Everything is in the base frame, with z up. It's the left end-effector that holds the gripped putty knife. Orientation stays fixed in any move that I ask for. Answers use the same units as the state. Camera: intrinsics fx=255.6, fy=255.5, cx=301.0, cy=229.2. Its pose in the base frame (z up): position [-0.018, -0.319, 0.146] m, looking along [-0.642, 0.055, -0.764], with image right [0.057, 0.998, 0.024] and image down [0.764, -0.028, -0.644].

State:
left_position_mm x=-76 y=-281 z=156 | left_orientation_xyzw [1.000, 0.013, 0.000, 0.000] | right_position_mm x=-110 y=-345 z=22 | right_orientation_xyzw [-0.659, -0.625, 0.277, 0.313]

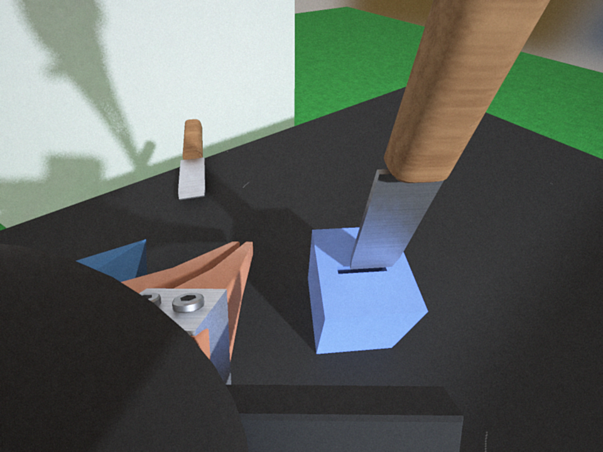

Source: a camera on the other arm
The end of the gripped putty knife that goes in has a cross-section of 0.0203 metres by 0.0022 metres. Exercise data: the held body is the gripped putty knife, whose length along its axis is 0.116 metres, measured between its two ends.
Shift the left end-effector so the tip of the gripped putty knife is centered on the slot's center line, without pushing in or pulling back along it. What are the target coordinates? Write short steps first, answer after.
Now at x=-76 y=-281 z=156
Move by x=0 y=-4 z=0
x: -76 + 0 = -76
y: -281 - 4 = -285
z: 156 + 0 = 156
Answer: x=-76 y=-285 z=156
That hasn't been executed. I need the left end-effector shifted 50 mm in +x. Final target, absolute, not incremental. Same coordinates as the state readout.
x=-26 y=-281 z=156
